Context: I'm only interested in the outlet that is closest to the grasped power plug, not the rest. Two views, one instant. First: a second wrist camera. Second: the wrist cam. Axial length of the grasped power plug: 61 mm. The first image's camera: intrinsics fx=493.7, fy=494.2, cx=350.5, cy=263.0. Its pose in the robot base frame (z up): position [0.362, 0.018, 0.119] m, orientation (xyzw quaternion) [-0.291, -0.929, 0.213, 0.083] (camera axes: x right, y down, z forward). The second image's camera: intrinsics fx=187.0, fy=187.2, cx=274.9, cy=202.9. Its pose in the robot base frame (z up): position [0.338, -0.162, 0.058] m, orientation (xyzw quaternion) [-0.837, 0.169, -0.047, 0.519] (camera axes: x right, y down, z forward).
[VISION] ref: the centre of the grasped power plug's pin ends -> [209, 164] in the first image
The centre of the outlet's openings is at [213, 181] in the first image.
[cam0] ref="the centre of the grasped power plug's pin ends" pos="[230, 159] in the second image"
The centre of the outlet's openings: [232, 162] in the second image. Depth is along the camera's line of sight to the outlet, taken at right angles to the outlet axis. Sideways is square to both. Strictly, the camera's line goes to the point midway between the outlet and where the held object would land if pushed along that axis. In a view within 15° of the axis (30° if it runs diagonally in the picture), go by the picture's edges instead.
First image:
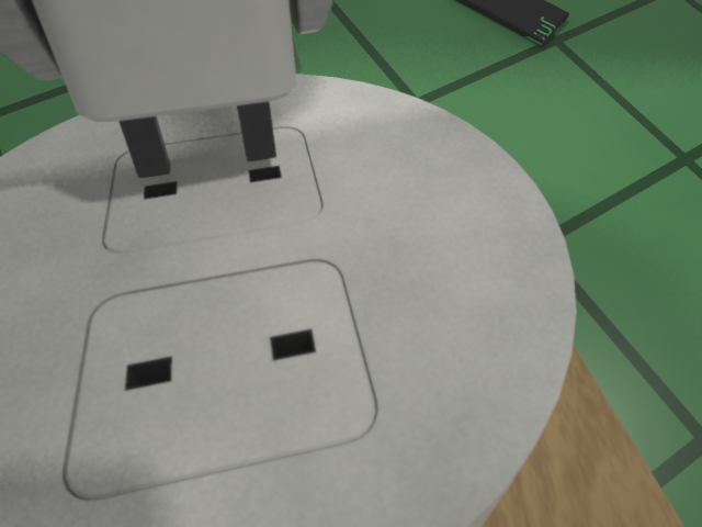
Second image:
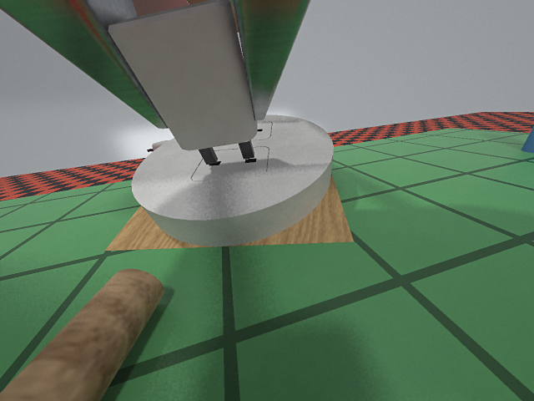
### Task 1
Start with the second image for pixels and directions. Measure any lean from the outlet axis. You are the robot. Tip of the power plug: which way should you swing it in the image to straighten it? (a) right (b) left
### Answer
b
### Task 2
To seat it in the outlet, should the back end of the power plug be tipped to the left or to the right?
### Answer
right
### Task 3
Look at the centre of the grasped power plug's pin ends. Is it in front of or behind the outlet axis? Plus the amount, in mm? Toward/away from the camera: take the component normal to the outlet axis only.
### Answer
2 mm in front
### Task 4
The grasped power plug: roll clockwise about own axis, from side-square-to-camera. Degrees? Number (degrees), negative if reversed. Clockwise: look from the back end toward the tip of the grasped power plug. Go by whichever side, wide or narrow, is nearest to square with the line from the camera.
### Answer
20
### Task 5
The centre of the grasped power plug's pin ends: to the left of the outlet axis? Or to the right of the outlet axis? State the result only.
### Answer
left
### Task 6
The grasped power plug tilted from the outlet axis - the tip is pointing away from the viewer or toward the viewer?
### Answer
away
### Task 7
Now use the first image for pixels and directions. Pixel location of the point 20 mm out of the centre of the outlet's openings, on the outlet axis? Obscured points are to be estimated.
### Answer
[187, 95]
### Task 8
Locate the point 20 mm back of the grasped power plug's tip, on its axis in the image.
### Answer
[186, 68]
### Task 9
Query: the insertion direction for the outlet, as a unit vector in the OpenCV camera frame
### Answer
[0.03, 0.67, 0.75]
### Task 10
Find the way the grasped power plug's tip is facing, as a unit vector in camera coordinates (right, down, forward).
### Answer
[0.03, 0.76, 0.64]
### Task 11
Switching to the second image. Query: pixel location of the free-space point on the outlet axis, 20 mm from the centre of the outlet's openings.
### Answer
[222, 128]
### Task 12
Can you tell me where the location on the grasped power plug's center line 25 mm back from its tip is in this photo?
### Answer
[213, 117]
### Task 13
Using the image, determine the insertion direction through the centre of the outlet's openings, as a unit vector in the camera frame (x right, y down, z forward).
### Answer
[0.11, 0.73, 0.68]
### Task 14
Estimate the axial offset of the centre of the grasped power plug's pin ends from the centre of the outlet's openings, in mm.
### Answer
3
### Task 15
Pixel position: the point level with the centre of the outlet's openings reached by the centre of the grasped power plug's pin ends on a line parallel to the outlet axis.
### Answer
[232, 164]
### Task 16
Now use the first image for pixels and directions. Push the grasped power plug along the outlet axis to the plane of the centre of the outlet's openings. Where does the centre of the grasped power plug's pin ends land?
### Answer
[212, 175]
